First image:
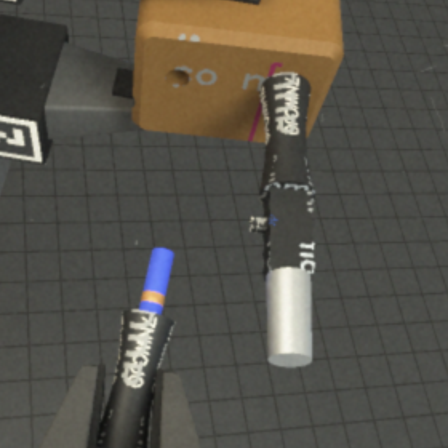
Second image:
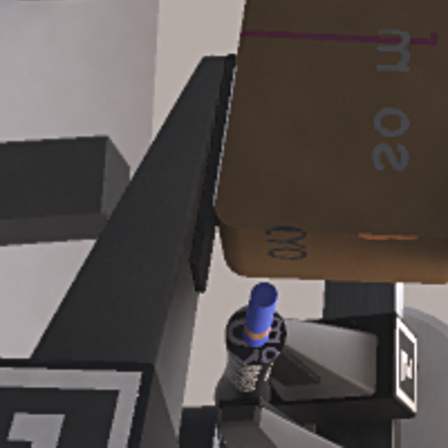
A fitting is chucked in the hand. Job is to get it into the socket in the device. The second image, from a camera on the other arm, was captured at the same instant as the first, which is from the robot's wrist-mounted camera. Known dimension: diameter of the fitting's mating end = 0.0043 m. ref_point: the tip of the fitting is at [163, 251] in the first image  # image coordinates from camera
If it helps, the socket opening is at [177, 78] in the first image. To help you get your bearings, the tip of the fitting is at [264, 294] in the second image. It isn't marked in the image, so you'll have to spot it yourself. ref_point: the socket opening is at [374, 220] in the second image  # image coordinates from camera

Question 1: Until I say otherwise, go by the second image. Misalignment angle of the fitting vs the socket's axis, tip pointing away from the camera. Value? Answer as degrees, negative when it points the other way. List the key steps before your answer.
Tip at [264, 294]
30 mm back along its center line: [246, 376]
If it were straight, that would be at [271, 355]
The difference has a component of 20.2 px nearer to the camera
At about 6.06 px/mm, that's 20.2 / 6.06 = 3.3 mm
Its back end leans asin(3.3 / 30) = 6° that way, so its tip points further from the camera
Answer: 6
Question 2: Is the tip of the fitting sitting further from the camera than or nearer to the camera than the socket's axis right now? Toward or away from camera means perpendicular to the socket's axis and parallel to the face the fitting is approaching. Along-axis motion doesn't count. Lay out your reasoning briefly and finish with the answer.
The second image: tip at [264, 294], socket at [374, 220]
The first image: tip at [163, 251], socket at [177, 78]
Let g be the gap along the axis, d the offset away from the second image's camera, and s the offset to the right in the second image
s ≈ -15.6 mm
In the second image it looks 12.4 mm out along the axis: 0.4 g - 0.91 d - 0.14 s = 12.4
In the first image it looks 32.6 mm out along the axis: 0.74 g + 0.08 d - 0.67 s = 32.6
Solving: g = 29.7 mm, d = 1.8 mm
Answer: further
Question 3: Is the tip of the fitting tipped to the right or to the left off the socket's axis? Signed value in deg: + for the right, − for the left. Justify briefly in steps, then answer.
Tip at [264, 294]
30 mm back along its center line: [246, 376]
If it were straight, that would be at [271, 355]
The difference has a component of 24.6 px to the left
At about 5.71 px/mm, that's 24.6 / 5.71 = 4.3 mm
Its back end leans asin(4.3 / 30) = 8° that way, so its tip points to the right
Answer: 8
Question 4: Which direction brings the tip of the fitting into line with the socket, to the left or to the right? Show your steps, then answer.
Tip at [264, 294], socket at [374, 220]
Gap along the axis ≈ 29.8 mm
Pushed straight in, it lands at [254, 211]
Its miss has a component of 120.0 px to the left
Scale that way ≈ 7.7 px/mm
Offset = 120.0 / 7.7 = 15.6 mm
Answer: right
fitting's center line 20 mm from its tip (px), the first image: [141, 351]
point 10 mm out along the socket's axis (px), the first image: [174, 119]
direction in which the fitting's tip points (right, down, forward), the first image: [0.20, -0.92, 0.34]
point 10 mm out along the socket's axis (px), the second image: [370, 251]
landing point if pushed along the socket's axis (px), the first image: [173, 129]
